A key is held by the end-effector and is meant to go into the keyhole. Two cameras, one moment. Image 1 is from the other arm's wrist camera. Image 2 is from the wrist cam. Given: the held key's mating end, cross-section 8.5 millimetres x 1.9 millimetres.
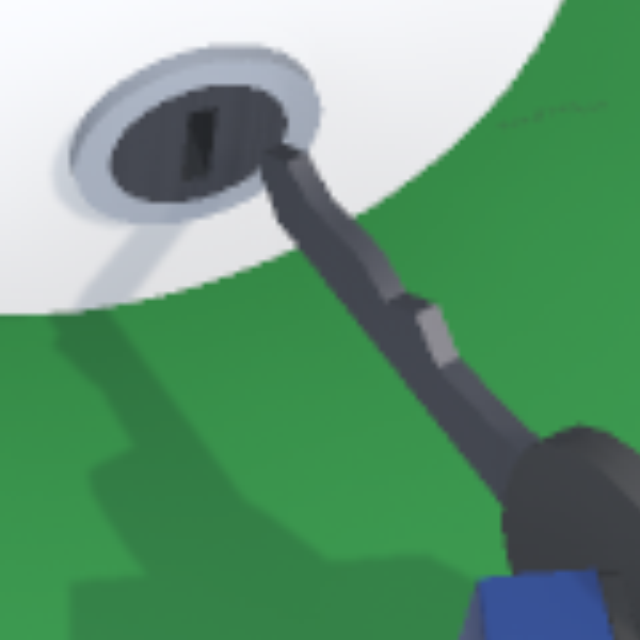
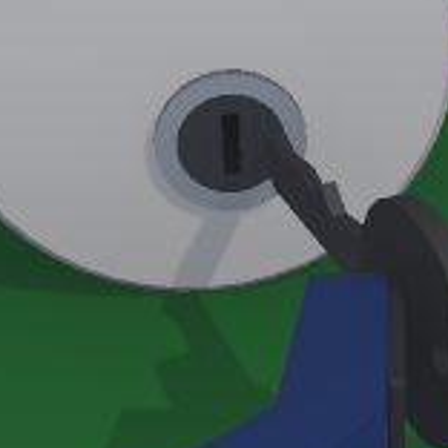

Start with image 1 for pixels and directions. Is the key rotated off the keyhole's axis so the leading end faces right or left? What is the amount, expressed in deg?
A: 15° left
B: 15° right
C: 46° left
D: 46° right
A
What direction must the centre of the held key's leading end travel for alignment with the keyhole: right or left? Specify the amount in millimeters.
5.0 mm left
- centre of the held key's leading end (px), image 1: [271, 157]
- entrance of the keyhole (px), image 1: [198, 145]
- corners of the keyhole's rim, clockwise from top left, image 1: [188, 112], [217, 106], [208, 176], [180, 182]
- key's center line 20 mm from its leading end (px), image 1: [419, 341]
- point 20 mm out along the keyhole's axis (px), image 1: [275, 350]
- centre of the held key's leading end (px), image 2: [271, 148]
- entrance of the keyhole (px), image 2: [231, 144]
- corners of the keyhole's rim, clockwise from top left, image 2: [221, 114], [238, 113], [241, 173], [224, 174]
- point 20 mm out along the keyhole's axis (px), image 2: [240, 215]
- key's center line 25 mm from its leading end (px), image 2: [344, 232]
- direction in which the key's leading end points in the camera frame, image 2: [-0.42, -0.37, 0.83]
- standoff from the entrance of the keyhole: 2.9 mm
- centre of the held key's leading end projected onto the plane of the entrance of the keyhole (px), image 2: [269, 138]
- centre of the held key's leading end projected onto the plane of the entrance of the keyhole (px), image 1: [260, 129]
